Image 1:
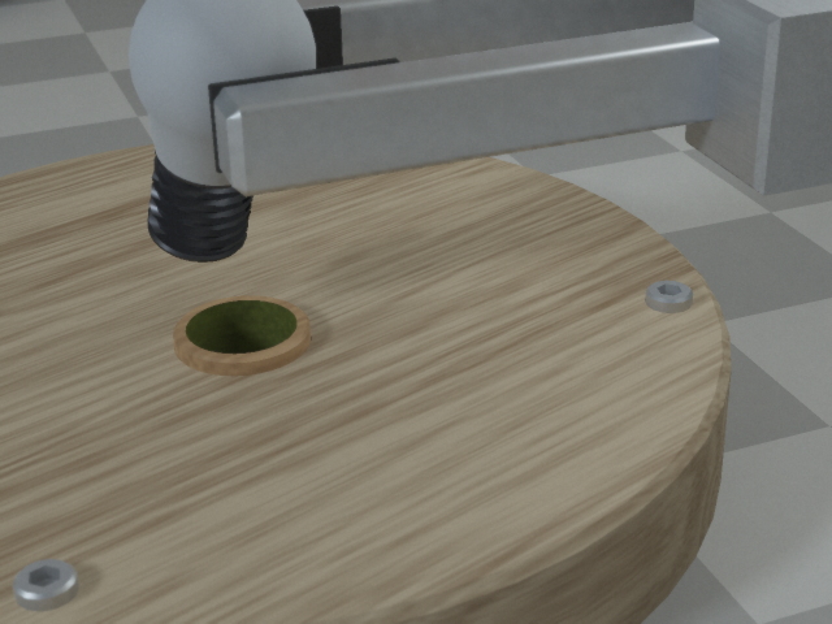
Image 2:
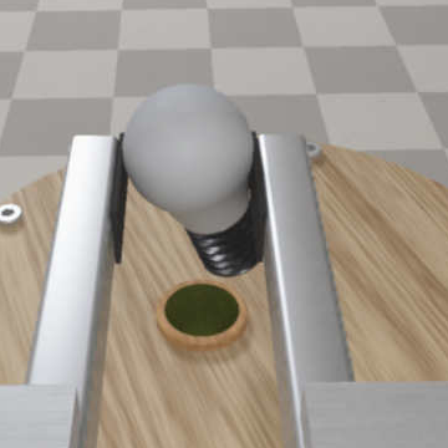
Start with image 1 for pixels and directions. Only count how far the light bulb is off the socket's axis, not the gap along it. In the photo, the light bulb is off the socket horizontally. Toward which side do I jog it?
The right side
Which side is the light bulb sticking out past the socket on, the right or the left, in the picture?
left
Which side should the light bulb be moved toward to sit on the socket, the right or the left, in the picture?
right
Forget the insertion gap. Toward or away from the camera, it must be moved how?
Toward the camera
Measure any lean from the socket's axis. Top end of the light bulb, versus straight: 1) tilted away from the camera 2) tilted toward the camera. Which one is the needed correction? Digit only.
1
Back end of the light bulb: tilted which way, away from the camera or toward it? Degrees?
Toward the camera, 17°
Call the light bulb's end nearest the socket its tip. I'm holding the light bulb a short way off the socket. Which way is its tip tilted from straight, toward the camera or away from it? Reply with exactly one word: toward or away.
away
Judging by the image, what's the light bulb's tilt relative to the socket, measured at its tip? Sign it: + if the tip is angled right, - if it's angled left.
-11°
